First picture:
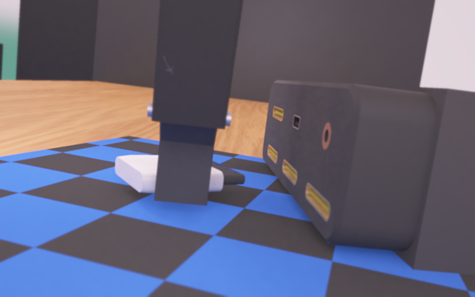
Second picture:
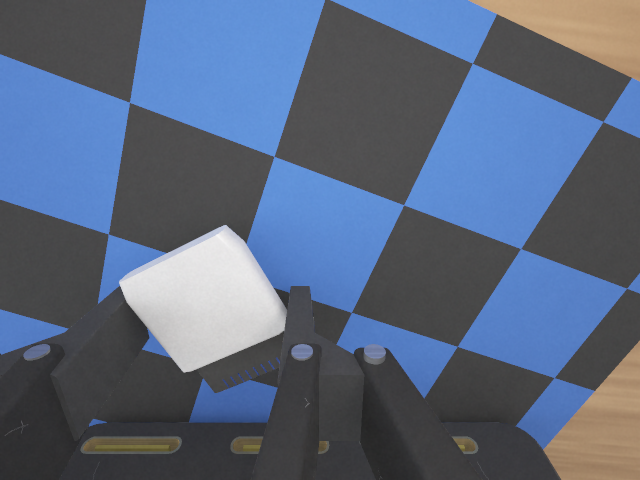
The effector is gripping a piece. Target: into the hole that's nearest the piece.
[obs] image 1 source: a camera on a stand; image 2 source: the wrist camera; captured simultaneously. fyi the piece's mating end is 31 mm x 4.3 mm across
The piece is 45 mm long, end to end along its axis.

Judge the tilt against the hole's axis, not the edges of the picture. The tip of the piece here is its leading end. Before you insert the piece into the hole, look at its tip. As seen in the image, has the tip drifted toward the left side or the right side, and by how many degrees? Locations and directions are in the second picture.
The right side, 26 degrees
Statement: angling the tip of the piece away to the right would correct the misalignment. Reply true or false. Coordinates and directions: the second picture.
false
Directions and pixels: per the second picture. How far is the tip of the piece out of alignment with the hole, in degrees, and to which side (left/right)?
26 degrees, right
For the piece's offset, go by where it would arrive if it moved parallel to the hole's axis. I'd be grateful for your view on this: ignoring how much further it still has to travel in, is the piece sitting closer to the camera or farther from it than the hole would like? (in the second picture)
farther
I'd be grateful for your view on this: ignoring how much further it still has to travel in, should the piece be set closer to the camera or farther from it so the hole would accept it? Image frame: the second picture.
closer
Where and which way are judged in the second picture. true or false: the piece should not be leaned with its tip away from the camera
false
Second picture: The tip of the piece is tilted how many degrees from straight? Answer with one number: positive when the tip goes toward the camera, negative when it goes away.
+6°
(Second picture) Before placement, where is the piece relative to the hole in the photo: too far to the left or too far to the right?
It's too far to the left.
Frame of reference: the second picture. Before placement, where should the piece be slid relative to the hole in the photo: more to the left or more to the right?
It should be slid more to the right.
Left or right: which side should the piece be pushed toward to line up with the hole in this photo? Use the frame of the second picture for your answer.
right
